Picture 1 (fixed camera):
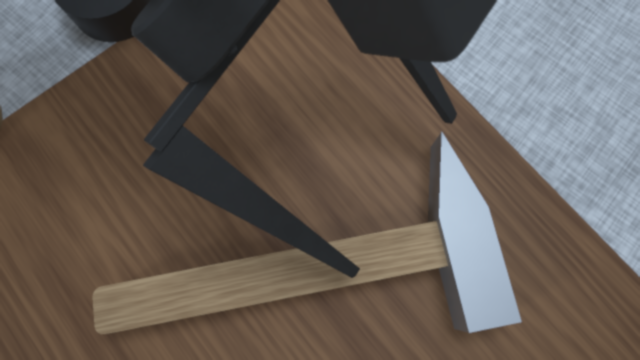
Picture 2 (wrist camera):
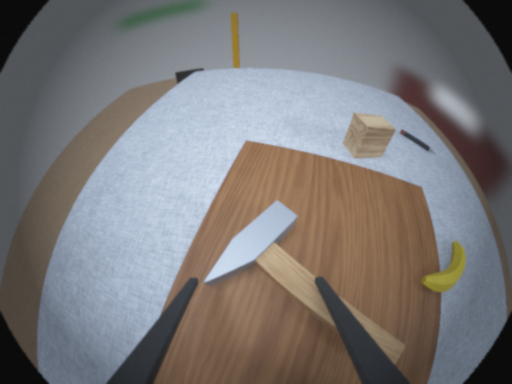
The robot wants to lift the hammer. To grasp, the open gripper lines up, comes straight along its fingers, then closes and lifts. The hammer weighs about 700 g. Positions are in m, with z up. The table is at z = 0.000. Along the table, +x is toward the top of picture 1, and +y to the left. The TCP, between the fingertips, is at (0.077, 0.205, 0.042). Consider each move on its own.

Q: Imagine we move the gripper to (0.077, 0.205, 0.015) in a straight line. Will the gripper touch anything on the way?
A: Yes

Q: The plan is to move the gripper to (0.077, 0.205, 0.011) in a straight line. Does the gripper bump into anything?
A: Yes.

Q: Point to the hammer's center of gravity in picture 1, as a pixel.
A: (444, 249)
